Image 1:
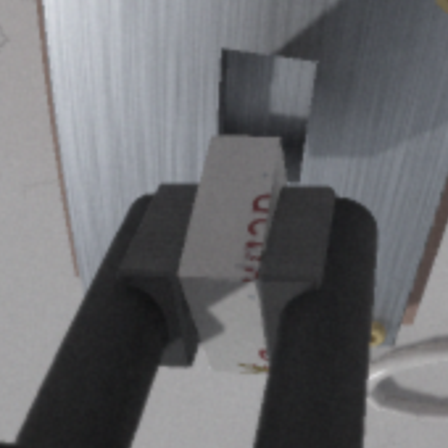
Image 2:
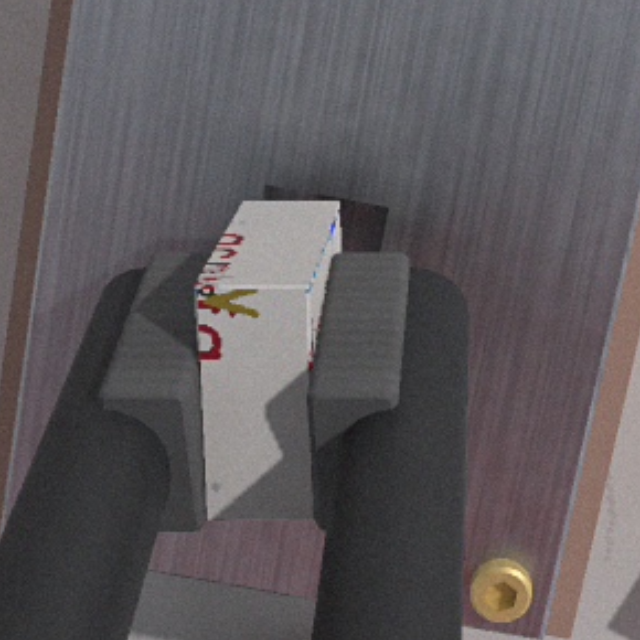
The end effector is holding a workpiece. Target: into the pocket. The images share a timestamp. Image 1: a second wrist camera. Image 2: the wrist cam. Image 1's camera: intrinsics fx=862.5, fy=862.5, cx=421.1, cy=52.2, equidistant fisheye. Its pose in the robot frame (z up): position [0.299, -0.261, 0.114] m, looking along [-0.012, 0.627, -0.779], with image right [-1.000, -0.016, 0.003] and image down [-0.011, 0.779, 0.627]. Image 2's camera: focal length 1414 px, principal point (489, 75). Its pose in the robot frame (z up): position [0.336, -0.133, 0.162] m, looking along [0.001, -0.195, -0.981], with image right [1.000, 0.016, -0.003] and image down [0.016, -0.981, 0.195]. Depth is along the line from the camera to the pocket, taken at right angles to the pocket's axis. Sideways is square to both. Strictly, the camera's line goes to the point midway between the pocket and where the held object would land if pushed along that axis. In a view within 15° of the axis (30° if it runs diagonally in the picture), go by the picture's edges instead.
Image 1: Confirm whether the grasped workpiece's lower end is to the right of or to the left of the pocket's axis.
Right
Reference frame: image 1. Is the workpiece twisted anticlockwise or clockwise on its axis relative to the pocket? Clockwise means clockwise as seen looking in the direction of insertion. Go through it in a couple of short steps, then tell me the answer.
Across its leading end, its midline runs from (223, 188) to (288, 189)
Matched to the pocket, that would run from (223, 184) to (288, 194)
So it's rolled about 11° anticlockwise
=> Anticlockwise
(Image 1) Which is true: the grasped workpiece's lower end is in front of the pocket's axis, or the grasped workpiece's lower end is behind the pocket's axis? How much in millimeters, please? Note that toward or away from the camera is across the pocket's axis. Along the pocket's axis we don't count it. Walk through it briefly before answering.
Image 1: leading end at (256, 189), pocket at (262, 120)
Image 2: leading end at (295, 301), pocket at (307, 306)
Let g be the gap along the axis, d the offset away from image 1's camera, and s the offset to the right in image 1
s ≈ 0.8 mm
In image 1 it looks 8.9 mm out along the axis: 0.7 g + 0.71 d = 8.9
In image 2 it looks -0.1 mm out along the axis: 0.37 g - 0.92 d + 0.09 s = -0.1
Solving: g = 8.9 mm, d = 3.8 mm
=> 3.8 mm behind
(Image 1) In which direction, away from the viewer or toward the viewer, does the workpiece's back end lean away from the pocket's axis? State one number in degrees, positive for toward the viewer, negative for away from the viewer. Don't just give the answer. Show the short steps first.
Leading end at (256, 189)
20 mm back along its center line: (233, 317)
If it were straight, that would be at (234, 318)
The difference has a component of 1.1 px toward the viewer
At about 4.65 px/mm, that's 1.1 / 4.65 = 0.2 mm
Its back end leans asin(0.2 / 20) = 1° that way, so its leading end points away from the viewer
=> 1
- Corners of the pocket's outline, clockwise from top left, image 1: (221, 47), (316, 62), (299, 183), (215, 171)
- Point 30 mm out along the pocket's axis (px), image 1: (228, 307)
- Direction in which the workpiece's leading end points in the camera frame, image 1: [0.00, -0.62, 0.79]
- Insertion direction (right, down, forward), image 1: [0.00, -0.63, 0.78]
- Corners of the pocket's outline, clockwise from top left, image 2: (264, 184), (388, 207), (348, 424), (227, 402)
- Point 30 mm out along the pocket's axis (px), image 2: (256, 445)
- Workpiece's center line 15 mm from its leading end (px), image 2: (269, 369)
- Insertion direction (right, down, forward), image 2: [0.00, -0.20, 0.98]
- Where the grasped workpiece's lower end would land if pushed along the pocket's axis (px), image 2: (307, 269)
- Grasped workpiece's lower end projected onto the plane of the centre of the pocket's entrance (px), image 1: (264, 140)
